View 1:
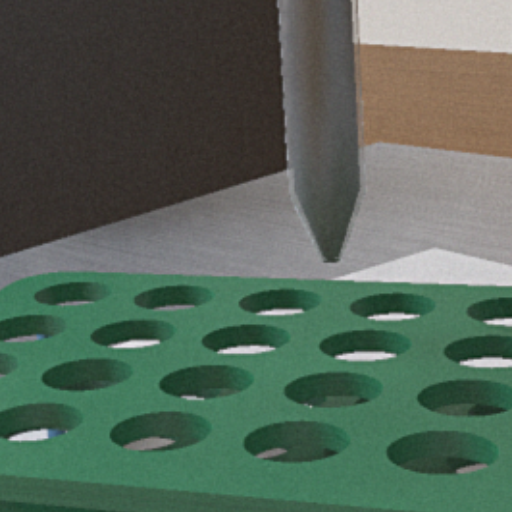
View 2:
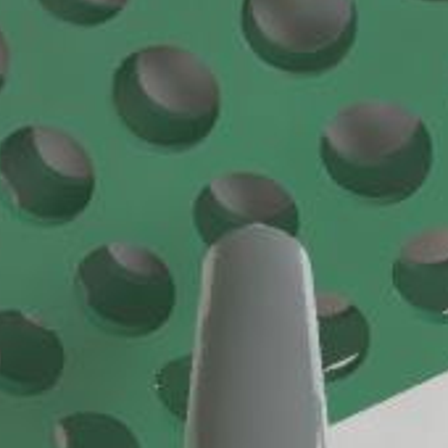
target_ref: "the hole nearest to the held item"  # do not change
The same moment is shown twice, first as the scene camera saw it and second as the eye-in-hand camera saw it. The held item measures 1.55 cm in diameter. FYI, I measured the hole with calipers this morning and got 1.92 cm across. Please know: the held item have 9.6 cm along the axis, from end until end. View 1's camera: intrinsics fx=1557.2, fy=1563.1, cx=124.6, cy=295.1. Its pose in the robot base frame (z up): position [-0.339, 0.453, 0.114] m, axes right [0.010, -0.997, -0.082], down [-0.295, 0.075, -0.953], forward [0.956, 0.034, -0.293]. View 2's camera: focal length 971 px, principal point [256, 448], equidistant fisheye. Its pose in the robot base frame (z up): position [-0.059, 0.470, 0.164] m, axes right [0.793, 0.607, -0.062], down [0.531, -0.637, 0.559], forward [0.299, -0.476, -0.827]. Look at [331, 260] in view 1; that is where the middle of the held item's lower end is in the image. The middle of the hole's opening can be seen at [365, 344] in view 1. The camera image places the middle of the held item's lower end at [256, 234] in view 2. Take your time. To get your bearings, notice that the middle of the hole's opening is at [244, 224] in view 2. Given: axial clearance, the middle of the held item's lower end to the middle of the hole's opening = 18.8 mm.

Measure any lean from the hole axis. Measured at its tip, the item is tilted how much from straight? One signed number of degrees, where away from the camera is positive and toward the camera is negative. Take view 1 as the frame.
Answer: -5°

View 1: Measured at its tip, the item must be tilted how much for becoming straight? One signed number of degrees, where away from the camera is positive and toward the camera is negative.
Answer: +5°

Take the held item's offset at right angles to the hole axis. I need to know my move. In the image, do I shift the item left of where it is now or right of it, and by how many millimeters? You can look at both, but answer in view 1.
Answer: Right of it, 6.2 mm

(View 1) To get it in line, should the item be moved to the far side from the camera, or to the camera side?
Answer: To the far side from the camera, 1.4 mm.

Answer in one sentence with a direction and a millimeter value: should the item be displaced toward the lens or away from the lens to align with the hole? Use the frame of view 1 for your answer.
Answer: It should be displaced 1.4 mm away from the lens.

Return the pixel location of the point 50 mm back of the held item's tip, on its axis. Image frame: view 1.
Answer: [318, 12]

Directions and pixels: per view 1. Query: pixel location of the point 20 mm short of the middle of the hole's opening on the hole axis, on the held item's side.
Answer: [361, 252]

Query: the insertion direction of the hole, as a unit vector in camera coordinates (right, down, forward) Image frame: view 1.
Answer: [0.08, 0.95, 0.29]

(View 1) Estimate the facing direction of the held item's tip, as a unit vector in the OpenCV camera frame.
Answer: [0.08, 0.97, 0.22]

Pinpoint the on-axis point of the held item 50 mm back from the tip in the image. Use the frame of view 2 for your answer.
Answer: [256, 421]

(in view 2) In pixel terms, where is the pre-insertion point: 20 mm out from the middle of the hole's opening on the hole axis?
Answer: [235, 269]

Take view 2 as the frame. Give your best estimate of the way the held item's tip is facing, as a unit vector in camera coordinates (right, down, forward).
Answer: [0.00, -0.60, 0.80]

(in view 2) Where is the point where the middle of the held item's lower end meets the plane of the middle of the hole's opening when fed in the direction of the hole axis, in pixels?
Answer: [263, 195]

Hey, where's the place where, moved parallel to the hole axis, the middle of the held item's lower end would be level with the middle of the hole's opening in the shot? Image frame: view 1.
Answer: [335, 348]

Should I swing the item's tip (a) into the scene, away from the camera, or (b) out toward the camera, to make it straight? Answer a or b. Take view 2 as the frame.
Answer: a

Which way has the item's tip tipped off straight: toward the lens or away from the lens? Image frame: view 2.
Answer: Toward the lens, by 2°.
